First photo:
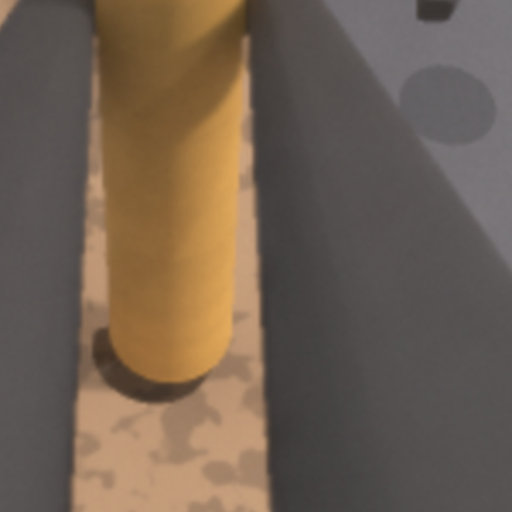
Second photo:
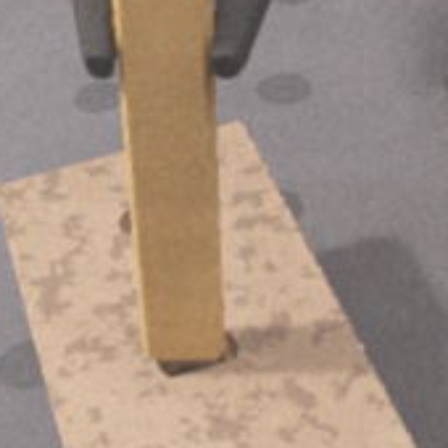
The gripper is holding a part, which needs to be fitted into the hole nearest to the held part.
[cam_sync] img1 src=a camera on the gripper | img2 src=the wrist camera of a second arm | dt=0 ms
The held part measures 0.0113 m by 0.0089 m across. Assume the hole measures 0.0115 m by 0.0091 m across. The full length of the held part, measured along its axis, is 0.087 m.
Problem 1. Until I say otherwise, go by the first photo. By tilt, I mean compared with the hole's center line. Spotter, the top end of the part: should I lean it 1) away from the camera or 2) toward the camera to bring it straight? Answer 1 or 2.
1
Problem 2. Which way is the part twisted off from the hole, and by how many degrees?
Clockwise, 18.6°
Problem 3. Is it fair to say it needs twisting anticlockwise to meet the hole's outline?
Yes
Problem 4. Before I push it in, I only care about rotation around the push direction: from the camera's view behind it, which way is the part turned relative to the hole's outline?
Clockwise
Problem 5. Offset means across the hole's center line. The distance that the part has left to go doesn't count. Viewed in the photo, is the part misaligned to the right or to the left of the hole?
Right
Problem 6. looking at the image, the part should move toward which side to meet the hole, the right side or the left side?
the left side
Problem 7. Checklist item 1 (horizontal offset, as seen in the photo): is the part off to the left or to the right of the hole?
Right
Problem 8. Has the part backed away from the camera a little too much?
Yes
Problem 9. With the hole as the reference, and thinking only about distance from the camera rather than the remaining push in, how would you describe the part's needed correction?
Closer to the camera
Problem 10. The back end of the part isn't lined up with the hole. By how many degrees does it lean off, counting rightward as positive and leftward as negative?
-4.8°
